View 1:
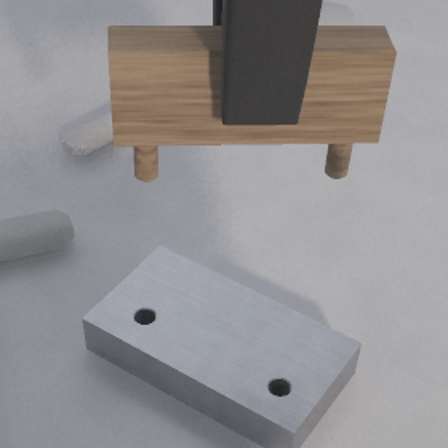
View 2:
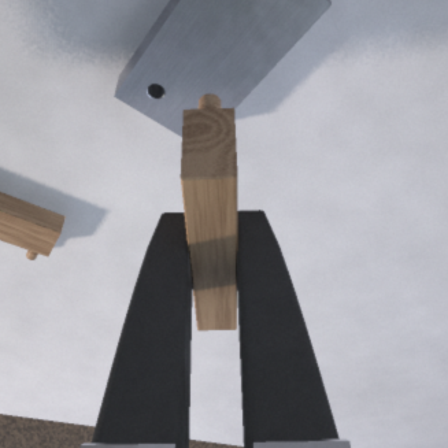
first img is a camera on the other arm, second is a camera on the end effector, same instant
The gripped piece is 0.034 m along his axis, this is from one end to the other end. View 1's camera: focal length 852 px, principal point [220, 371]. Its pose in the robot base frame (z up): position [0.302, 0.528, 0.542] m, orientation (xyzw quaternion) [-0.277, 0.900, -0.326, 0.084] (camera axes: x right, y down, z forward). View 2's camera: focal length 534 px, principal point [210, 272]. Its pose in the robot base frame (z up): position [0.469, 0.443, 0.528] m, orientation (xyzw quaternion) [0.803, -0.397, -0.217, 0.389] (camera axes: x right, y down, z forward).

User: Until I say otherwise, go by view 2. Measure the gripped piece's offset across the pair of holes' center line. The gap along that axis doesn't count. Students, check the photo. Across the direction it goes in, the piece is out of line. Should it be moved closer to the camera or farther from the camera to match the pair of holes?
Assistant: Closer

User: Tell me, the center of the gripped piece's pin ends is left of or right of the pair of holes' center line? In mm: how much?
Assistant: 9.5 mm right

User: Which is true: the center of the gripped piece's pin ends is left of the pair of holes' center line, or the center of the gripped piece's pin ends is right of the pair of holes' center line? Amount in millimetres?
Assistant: 9.5 mm right

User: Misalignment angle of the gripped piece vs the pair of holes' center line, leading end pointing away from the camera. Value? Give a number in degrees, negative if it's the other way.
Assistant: -1

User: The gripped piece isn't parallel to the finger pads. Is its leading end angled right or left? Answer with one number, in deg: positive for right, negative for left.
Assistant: 0

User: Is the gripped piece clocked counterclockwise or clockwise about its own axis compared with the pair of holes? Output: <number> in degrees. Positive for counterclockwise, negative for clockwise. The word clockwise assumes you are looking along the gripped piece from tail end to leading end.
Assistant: 38

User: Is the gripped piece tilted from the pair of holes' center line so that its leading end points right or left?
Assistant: left

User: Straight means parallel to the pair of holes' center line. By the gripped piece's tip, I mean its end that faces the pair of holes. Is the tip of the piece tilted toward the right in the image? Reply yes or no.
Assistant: no
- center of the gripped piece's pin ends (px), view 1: [242, 175]
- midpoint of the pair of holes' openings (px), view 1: [210, 350]
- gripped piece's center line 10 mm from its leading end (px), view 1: [244, 138]
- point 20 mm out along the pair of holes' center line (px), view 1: [211, 300]
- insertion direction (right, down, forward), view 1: [-0.03, 0.63, 0.77]
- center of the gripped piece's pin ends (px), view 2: [212, 171]
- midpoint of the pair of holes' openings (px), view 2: [191, 44]
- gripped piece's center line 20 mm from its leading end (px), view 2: [213, 224]
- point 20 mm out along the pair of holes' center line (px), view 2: [187, 79]
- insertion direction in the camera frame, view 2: [0.04, -0.80, 0.60]
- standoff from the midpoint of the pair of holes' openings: 53.2 mm
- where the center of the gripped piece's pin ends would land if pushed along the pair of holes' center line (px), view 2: [218, 64]
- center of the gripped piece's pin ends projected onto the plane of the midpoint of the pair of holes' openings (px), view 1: [233, 326]
